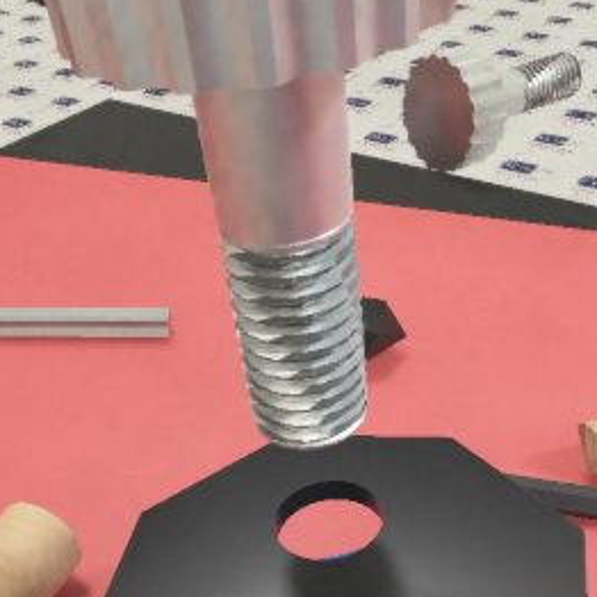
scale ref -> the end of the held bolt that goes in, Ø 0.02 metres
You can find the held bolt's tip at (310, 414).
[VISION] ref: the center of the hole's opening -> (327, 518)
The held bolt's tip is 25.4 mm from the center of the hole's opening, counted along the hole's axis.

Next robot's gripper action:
It's lined up and straight, so push it straight in.
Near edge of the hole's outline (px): (334, 558)
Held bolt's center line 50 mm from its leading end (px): (271, 110)
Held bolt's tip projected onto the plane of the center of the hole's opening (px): (327, 518)
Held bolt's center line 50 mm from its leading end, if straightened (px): (261, 110)
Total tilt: 2°
